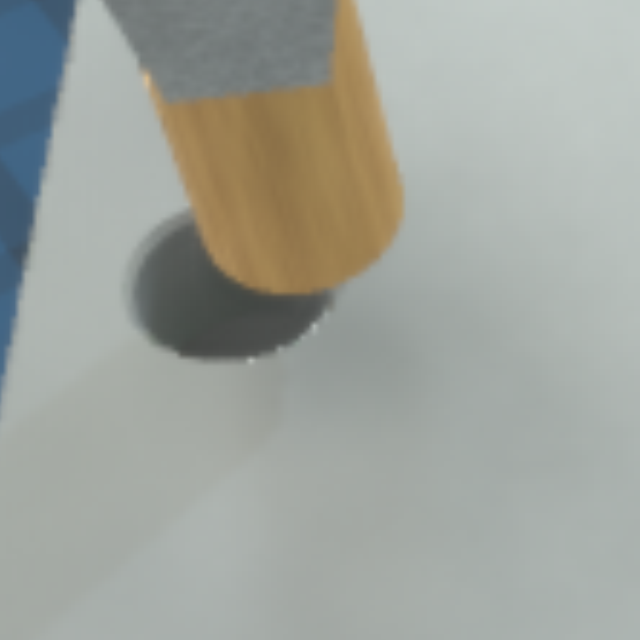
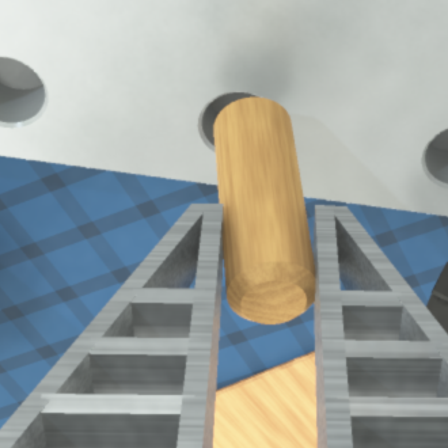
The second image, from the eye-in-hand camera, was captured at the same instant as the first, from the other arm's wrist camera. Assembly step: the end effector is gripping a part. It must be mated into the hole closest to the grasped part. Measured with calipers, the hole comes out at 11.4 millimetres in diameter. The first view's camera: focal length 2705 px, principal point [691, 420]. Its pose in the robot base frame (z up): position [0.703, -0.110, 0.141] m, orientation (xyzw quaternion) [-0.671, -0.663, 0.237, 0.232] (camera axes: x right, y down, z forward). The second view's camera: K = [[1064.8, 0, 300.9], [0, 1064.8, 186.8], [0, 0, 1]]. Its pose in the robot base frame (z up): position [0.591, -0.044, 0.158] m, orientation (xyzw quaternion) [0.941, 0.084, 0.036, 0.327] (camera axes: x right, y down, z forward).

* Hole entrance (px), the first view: [233, 277]
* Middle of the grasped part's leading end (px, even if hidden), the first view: [308, 228]
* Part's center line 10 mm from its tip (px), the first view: [272, 112]
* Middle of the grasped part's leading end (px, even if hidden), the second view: [251, 121]
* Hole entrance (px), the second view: [239, 126]
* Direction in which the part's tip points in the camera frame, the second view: [-0.11, -0.67, 0.73]
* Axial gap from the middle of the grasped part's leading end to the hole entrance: 5.3 mm
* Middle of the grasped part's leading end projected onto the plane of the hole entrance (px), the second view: [252, 100]
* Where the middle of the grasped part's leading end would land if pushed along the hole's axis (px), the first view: [319, 292]
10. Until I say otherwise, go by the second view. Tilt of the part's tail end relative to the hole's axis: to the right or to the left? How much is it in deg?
6 deg right
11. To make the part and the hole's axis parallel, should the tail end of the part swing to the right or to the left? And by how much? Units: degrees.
6 deg left
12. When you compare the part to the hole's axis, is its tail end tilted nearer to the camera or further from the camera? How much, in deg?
4 deg further
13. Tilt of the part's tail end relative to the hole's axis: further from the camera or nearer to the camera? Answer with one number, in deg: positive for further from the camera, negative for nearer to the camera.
+4
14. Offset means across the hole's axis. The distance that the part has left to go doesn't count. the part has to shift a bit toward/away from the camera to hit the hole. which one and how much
away, 4.8 mm
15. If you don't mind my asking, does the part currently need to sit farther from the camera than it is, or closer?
farther
